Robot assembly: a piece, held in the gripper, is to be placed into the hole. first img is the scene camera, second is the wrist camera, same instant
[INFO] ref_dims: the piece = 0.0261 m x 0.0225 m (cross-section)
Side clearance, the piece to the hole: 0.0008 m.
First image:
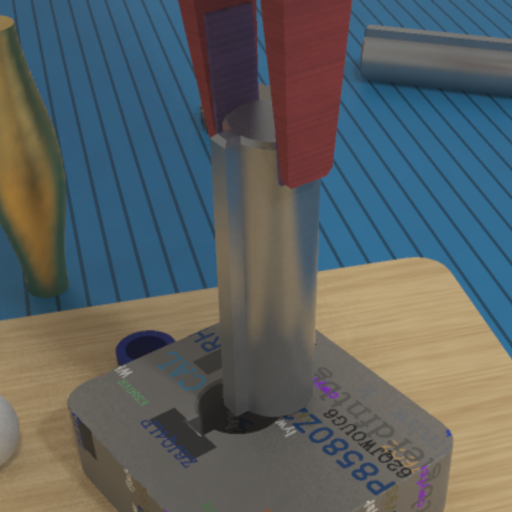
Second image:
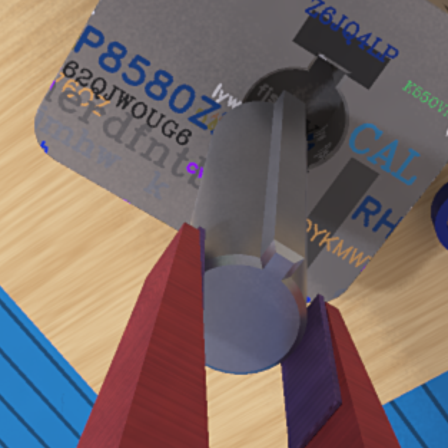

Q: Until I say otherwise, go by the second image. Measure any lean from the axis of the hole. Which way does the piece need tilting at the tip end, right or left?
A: Left
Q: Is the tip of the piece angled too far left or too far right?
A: Too far right
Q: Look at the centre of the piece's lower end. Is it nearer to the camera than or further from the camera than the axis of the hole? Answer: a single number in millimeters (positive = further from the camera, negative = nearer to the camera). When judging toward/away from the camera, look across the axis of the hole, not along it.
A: +5
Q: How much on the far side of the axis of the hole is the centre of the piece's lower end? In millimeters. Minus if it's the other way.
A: +5
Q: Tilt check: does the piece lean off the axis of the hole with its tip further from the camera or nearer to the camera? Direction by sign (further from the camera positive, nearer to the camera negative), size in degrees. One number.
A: +1
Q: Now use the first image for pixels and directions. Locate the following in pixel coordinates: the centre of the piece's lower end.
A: (273, 392)
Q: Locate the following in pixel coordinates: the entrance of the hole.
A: (240, 403)
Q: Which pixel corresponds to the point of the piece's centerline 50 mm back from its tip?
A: (273, 242)
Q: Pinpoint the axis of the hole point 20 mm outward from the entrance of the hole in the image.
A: (236, 347)
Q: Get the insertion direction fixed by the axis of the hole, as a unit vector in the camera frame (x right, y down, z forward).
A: [-0.01, 0.73, 0.68]
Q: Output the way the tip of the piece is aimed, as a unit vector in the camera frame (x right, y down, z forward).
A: [-0.04, 0.70, 0.71]
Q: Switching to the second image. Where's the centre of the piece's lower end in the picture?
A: (258, 146)
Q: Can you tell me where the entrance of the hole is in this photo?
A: (293, 120)
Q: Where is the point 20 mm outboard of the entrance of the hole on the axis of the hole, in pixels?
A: (296, 152)
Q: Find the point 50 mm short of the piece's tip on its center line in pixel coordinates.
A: (247, 236)
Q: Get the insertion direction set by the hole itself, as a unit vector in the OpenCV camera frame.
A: [0.04, -0.46, 0.89]
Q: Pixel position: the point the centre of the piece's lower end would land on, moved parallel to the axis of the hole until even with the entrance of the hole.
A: (258, 143)
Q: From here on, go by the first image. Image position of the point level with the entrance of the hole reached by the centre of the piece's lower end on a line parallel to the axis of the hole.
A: (273, 397)
